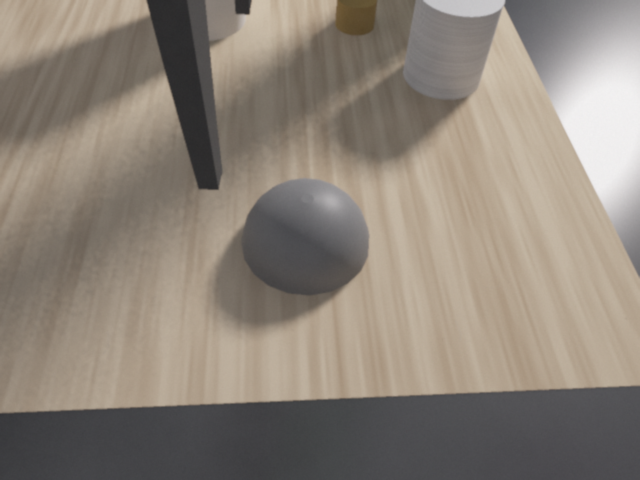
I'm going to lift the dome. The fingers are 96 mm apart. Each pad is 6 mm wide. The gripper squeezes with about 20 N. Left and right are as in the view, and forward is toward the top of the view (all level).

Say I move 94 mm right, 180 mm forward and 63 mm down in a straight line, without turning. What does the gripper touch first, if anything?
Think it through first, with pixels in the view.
Path of the gripper's tip: (229, 82) to (406, 3)
Height above the table: 107 mm to 43 mm
Nothing is in the way.
Answer: Nothing
